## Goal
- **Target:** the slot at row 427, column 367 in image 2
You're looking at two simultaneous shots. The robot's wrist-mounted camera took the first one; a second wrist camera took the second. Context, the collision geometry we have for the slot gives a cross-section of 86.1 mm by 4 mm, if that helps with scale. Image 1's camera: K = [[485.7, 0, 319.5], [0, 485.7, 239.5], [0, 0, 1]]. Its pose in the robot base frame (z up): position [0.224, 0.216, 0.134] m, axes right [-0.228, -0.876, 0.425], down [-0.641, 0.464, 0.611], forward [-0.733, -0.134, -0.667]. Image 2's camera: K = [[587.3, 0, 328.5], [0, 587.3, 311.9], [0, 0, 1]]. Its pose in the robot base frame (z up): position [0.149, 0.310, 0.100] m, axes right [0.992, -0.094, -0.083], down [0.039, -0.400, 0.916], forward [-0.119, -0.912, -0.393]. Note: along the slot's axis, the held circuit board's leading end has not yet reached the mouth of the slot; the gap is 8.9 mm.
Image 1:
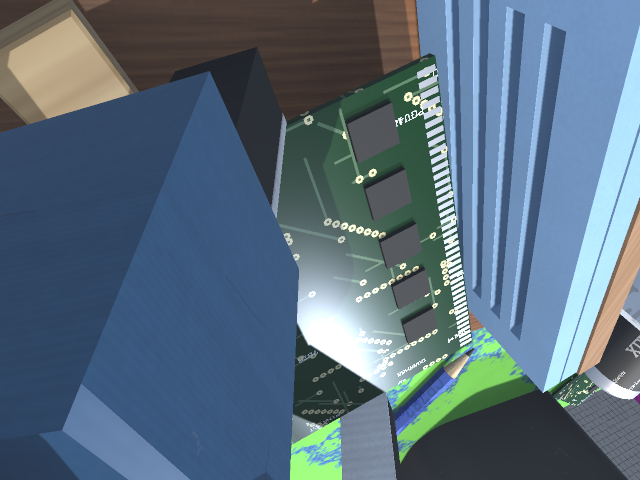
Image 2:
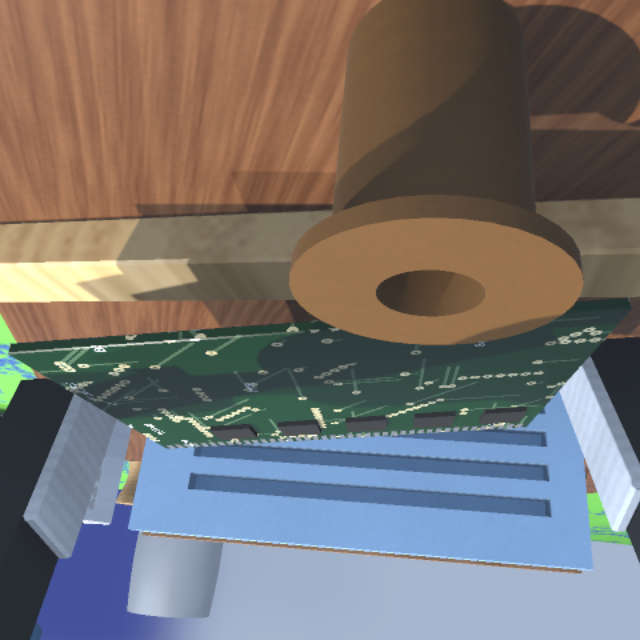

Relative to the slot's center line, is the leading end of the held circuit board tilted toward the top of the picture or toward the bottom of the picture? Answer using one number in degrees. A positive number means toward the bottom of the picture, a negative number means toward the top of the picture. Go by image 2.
1
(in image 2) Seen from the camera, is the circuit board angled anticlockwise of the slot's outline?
Yes
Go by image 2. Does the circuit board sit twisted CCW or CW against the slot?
It sits twisted 7° CCW.
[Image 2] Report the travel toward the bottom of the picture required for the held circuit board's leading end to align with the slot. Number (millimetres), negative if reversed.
-3.6
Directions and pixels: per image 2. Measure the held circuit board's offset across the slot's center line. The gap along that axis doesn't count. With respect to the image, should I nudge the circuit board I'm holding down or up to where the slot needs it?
up
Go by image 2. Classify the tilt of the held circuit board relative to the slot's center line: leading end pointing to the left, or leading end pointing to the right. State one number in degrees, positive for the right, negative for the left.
0
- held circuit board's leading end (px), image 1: (456, 232)
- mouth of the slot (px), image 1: (478, 188)
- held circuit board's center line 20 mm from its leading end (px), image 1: (379, 273)
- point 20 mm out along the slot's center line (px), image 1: (402, 228)
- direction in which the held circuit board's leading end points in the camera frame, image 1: [0.88, -0.45, 0.12]
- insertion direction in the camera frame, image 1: [0.88, -0.46, 0.13]
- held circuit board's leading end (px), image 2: (342, 435)
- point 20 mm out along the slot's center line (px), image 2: (364, 407)
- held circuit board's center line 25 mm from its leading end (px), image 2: (333, 406)
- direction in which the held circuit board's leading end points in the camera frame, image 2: [0.09, 0.41, 0.91]
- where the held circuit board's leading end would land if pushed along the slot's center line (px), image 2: (345, 442)
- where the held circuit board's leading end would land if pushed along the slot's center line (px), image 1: (489, 214)
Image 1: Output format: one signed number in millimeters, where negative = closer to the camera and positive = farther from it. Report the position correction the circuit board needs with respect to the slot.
-1.6
